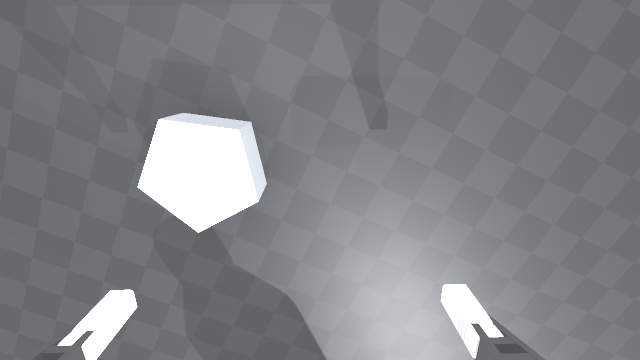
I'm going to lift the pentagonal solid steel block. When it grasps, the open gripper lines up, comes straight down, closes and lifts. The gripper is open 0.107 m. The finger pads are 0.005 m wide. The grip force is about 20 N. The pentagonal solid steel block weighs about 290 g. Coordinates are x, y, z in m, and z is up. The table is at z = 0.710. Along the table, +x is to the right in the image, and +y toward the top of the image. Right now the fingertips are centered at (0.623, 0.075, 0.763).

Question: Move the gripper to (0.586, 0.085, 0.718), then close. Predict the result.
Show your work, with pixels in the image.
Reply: Open fingertips: (106, 216) and (329, 212)
Their height above the table: 0.008 m
Way in: clear.
The fingers overlap it by 0.015 m from their tips.
They meet a corner or a slope.
That's too steep for friction to hold.
Answer: It slips out as the fingers close.
